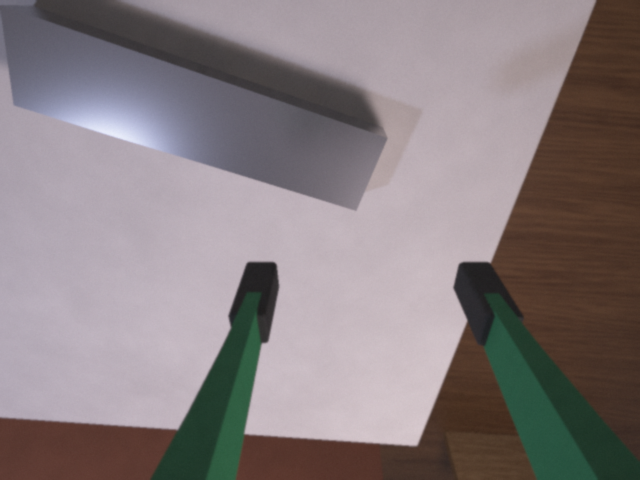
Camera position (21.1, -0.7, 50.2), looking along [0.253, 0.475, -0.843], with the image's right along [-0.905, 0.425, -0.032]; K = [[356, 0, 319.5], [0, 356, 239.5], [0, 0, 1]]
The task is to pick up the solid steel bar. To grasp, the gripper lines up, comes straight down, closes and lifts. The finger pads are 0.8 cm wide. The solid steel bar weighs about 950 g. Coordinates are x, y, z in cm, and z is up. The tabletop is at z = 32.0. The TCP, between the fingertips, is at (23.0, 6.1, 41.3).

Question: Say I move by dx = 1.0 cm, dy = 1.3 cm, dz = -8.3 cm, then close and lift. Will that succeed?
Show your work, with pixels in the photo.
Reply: Open fingertips: (294, 202) and (397, 202)
Their height above the table: 1.0 cm
Way in: clear.
The fingers overlap it by 0.8 cm from their tips.
They meet a corner or a slope.
That's too steep for friction to hold.
Answer: No.
